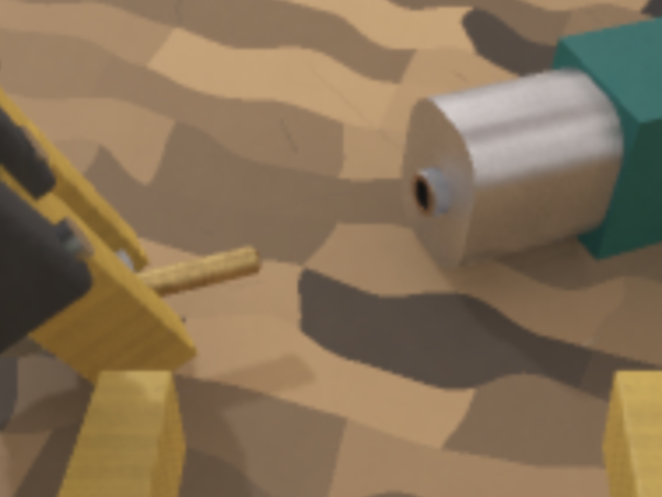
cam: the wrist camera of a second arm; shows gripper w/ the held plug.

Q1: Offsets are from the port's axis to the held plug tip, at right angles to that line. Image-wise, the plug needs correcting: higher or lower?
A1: Higher
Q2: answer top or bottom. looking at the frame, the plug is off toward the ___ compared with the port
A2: bottom
